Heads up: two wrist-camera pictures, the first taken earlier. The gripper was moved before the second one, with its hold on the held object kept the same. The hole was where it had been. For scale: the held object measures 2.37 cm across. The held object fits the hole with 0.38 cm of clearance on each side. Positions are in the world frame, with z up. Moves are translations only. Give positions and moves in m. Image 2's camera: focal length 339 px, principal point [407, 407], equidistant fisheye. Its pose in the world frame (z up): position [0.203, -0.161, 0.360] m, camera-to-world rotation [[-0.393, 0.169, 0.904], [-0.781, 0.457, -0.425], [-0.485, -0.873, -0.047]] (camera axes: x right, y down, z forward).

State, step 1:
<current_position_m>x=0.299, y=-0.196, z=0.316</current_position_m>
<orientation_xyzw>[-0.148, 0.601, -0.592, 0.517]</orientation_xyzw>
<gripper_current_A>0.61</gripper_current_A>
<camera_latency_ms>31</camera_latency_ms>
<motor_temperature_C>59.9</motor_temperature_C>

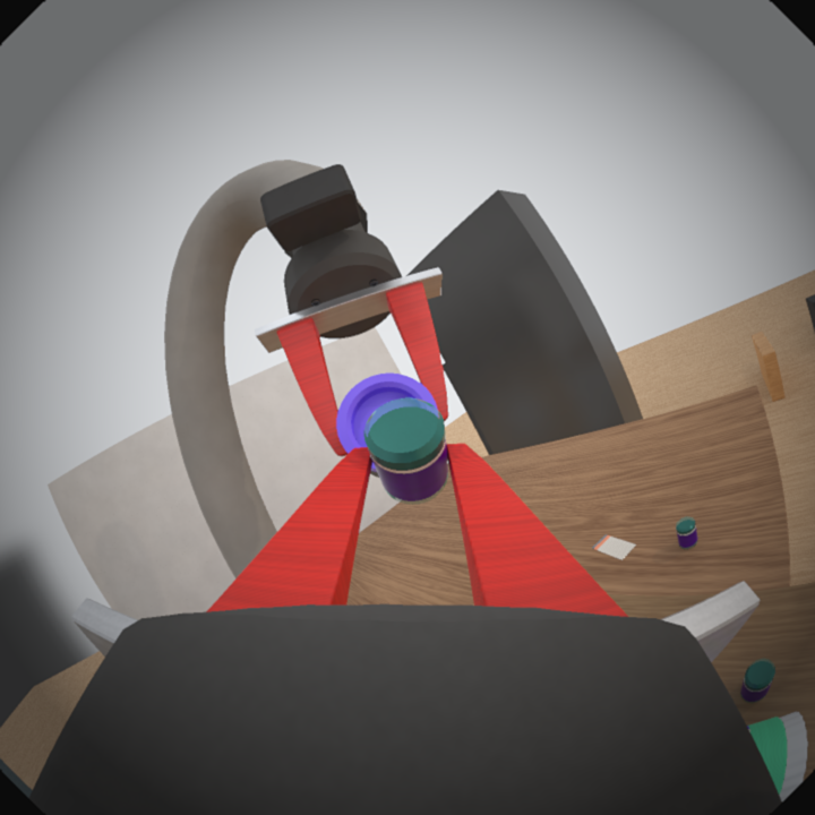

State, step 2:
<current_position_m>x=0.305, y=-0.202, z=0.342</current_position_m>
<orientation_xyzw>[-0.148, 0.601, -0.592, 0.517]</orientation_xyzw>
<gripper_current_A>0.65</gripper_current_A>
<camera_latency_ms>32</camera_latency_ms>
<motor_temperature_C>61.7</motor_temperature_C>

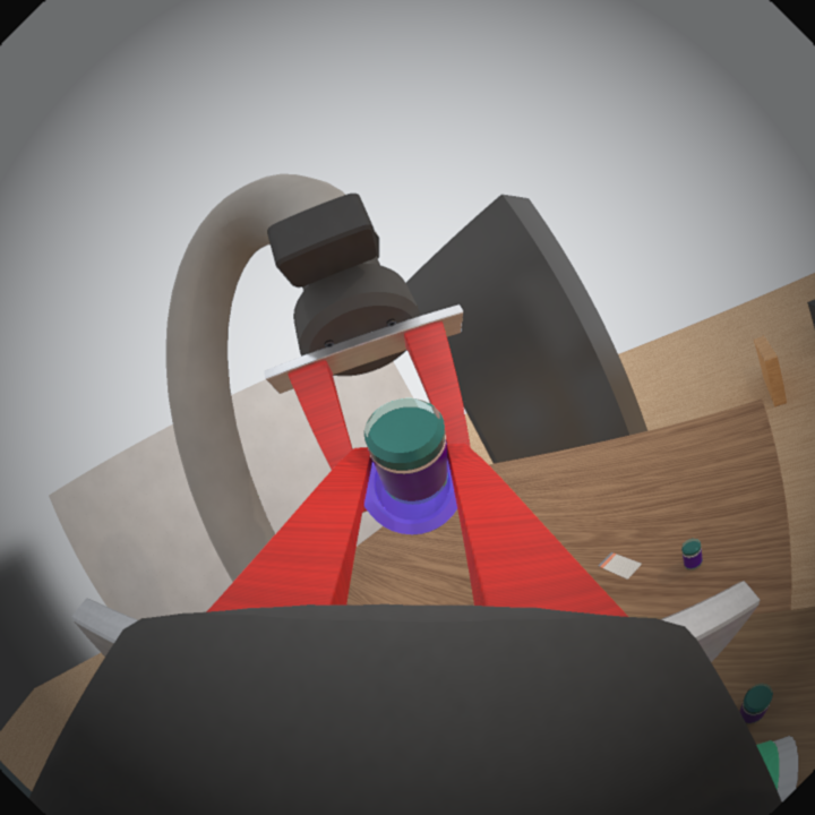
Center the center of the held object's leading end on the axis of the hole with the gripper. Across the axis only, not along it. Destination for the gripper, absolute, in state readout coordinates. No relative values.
x=0.306, y=-0.201, z=0.344
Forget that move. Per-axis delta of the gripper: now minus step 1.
x=0.006, y=-0.006, z=0.026
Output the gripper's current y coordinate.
-0.202
